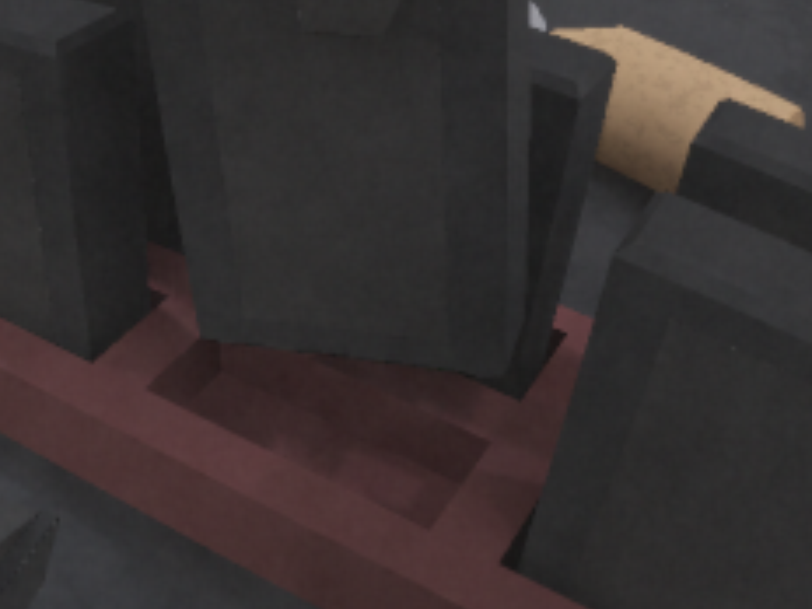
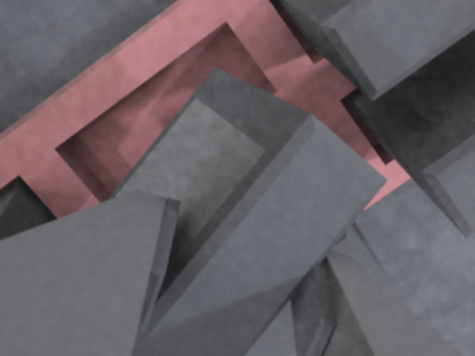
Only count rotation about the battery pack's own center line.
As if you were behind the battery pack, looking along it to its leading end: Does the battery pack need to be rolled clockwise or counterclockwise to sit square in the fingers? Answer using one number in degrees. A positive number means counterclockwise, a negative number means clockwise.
22
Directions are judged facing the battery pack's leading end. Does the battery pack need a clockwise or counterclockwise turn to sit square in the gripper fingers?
clockwise
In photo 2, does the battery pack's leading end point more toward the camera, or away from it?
away
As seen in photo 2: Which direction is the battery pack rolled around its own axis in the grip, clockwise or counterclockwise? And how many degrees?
clockwise, 22 degrees
